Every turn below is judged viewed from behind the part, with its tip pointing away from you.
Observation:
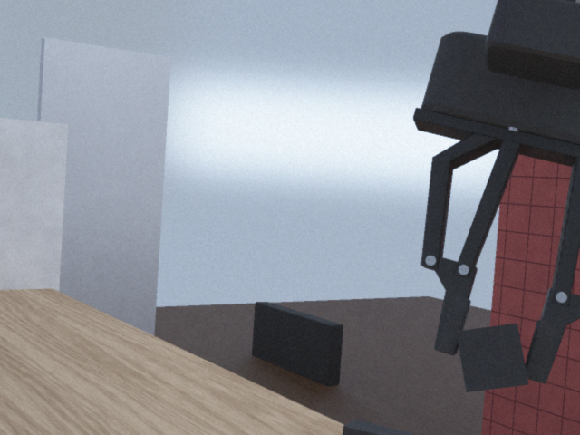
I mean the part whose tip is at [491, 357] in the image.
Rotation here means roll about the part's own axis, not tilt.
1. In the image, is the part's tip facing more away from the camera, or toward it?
toward
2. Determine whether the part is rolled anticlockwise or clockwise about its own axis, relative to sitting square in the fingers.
clockwise
